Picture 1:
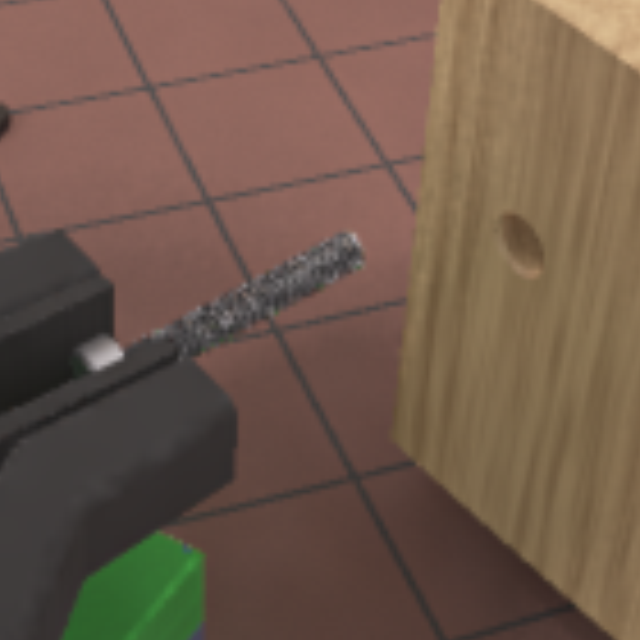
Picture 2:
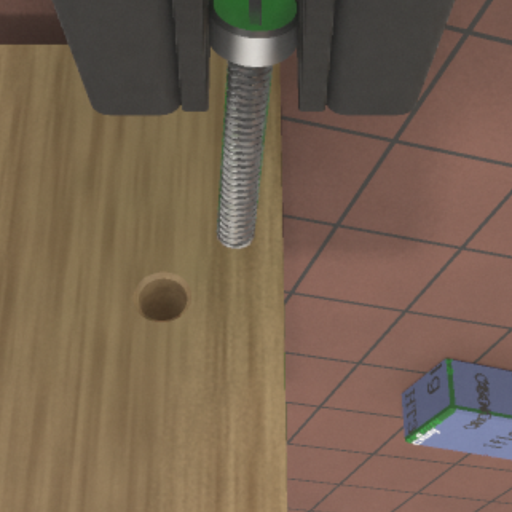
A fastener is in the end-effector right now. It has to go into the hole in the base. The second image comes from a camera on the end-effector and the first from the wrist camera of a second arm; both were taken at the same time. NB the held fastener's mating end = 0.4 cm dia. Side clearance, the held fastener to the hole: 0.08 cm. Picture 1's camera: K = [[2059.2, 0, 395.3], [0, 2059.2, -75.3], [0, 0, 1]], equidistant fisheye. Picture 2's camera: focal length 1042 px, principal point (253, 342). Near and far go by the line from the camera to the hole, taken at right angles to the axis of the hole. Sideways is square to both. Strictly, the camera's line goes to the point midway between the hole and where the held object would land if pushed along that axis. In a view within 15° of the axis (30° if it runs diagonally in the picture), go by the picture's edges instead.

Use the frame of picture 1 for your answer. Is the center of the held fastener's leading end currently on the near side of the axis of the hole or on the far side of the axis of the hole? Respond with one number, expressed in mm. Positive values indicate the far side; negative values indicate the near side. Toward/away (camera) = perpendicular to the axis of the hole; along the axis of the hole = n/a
+5
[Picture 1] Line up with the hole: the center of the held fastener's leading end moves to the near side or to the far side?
near side
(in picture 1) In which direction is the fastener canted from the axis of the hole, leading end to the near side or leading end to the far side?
near side
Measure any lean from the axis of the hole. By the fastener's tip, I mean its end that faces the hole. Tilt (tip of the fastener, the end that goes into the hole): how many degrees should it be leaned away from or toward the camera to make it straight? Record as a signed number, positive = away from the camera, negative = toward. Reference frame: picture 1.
9°
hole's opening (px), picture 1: (519, 245)
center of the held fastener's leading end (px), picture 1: (354, 247)
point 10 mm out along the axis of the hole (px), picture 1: (437, 289)
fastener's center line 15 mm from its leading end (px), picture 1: (215, 323)
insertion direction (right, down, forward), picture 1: [0.76, -0.30, 0.58]
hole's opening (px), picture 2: (162, 296)
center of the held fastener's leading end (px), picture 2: (235, 235)
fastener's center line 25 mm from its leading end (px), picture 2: (252, 33)
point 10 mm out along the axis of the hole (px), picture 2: (155, 248)
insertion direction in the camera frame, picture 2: [0.00, 0.47, 0.88]
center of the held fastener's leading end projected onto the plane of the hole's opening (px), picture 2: (236, 298)
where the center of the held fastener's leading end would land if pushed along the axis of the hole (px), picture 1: (458, 195)
